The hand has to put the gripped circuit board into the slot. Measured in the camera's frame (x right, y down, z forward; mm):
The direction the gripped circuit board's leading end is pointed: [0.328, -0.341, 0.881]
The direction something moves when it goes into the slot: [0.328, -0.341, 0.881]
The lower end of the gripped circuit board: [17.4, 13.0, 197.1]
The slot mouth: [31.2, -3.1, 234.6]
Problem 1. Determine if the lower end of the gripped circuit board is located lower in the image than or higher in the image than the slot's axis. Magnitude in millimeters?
Lower, 1.5 mm
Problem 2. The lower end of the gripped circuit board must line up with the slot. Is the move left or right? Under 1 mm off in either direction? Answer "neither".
neither
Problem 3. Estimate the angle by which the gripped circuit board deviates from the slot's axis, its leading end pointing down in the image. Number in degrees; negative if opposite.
0.0
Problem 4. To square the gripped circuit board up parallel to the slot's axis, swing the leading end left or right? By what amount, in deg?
0.0 deg
